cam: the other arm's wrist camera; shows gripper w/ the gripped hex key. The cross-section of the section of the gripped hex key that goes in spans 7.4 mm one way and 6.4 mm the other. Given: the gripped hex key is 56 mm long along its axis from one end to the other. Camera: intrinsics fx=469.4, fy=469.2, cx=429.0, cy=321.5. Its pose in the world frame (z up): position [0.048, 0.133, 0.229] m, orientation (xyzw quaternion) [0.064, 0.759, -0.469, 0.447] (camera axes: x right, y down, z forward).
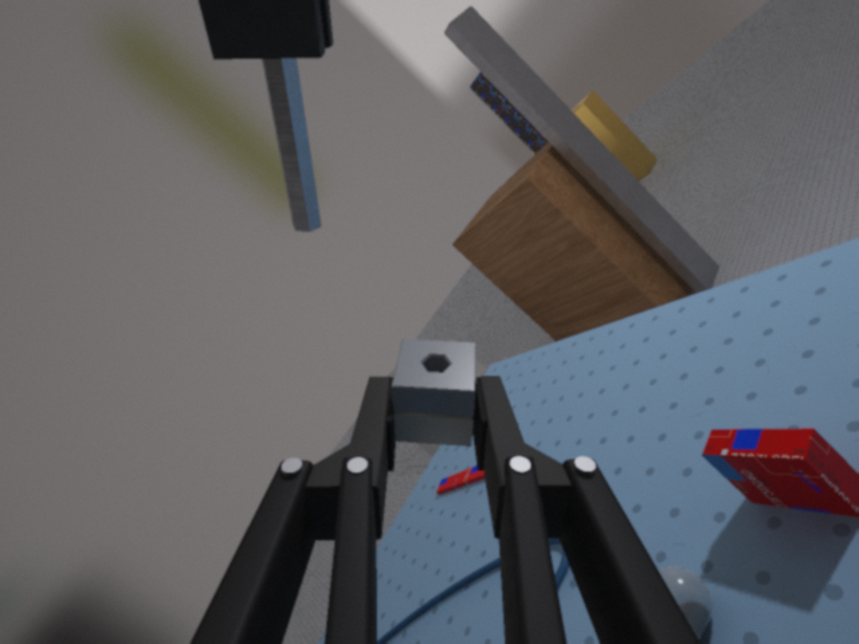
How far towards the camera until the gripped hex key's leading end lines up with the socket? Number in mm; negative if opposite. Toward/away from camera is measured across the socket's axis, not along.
+7.3
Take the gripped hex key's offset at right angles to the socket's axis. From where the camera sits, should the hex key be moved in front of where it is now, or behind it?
in front
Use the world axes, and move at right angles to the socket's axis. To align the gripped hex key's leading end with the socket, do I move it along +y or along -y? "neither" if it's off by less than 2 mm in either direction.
-y
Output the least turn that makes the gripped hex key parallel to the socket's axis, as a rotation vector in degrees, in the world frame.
[0, 0, 0]
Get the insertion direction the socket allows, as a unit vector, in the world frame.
[0.78, 0.00, -0.63]
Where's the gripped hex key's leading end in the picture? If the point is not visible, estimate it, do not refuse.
(307, 227)
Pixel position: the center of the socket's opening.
(436, 362)
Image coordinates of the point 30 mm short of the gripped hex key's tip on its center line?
(284, 92)
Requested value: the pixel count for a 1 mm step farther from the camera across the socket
2.3
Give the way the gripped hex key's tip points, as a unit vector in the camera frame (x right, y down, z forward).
[0.00, 0.81, 0.58]
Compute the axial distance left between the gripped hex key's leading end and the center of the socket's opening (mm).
41.2 mm
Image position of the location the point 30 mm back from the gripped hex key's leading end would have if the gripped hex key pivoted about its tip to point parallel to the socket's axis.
(284, 92)
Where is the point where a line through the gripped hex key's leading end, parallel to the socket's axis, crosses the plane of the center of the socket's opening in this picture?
(329, 356)
